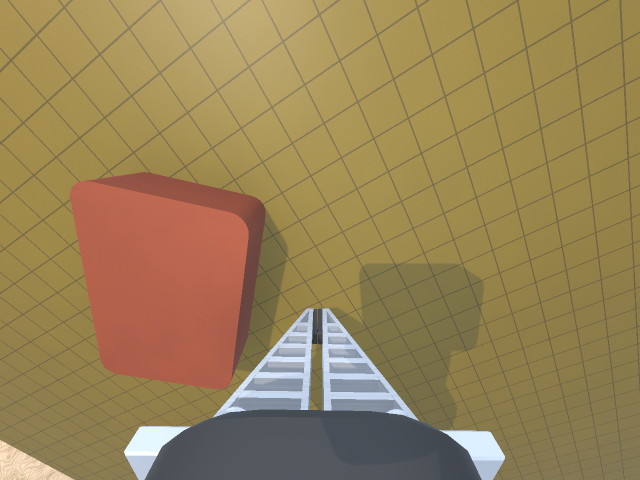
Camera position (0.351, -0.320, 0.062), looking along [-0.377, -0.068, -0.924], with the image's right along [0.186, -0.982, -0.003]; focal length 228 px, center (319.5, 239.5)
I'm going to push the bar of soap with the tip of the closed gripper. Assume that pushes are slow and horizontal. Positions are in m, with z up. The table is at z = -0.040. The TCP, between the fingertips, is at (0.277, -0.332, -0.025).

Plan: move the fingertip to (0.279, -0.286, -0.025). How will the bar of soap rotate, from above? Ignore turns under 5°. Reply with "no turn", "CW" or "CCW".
no turn
